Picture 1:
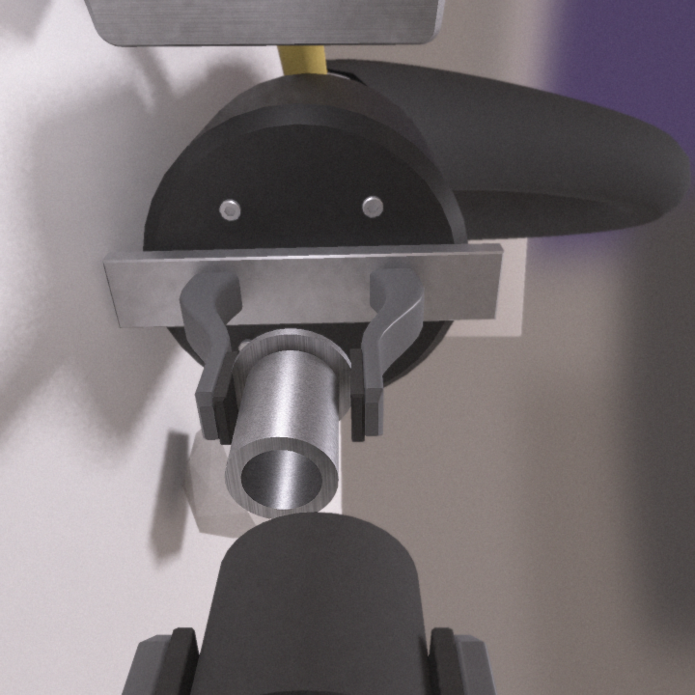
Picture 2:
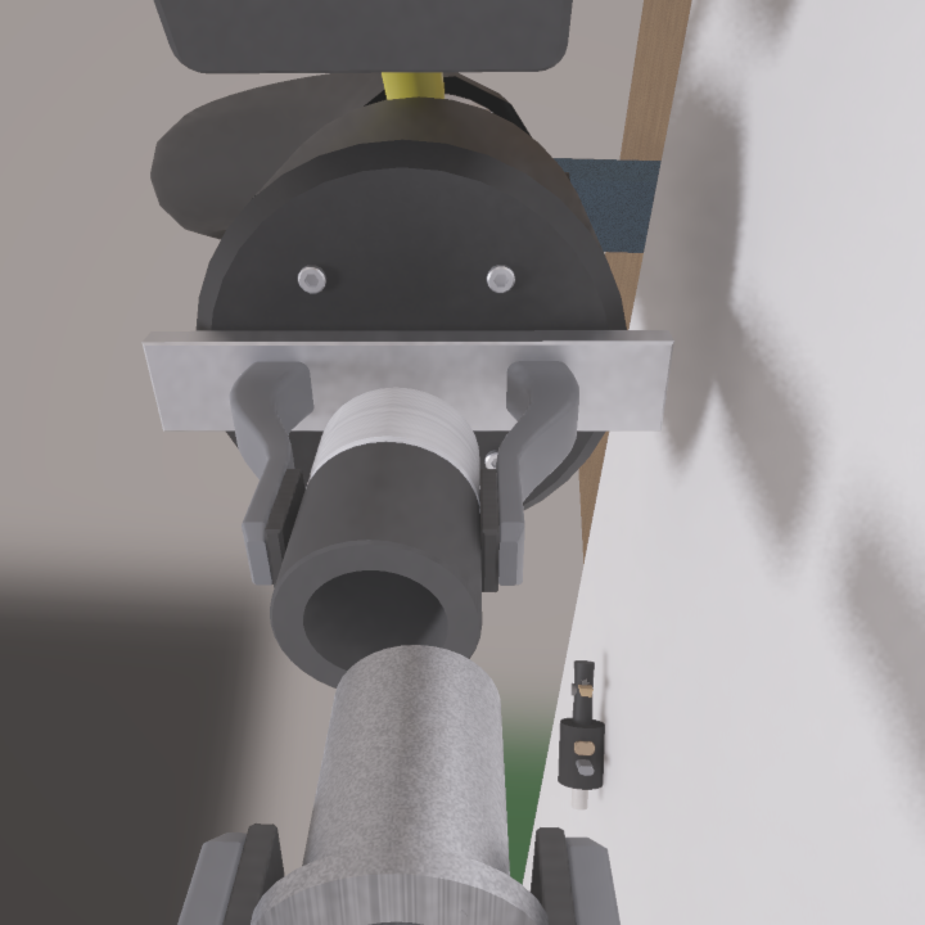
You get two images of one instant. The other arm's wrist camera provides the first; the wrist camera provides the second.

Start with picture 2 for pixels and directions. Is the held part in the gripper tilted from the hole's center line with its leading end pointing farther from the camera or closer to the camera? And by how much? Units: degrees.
3 deg farther
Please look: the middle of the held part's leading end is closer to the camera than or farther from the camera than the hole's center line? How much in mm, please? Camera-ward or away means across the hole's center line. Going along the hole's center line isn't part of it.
4 mm closer
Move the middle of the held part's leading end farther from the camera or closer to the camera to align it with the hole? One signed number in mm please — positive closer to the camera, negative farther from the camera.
-4
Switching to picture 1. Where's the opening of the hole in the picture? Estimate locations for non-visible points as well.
x=318, y=583
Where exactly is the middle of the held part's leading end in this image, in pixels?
x=281, y=480
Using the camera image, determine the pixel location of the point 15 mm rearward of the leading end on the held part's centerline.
x=289, y=418
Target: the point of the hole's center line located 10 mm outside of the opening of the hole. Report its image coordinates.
x=321, y=527
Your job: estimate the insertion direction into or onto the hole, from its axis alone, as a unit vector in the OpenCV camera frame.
[0.00, 0.48, -0.88]
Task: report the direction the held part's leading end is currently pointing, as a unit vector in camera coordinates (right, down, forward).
[0.01, 0.53, -0.85]
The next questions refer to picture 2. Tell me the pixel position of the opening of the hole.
x=375, y=626
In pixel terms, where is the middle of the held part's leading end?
x=417, y=708
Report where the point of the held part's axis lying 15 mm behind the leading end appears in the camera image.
x=408, y=839
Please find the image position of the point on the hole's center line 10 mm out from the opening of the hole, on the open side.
x=366, y=689
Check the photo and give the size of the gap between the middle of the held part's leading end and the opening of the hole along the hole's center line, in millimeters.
16
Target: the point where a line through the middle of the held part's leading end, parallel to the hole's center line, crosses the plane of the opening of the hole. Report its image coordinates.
x=425, y=603
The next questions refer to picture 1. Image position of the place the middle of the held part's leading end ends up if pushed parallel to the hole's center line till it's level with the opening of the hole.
x=269, y=563
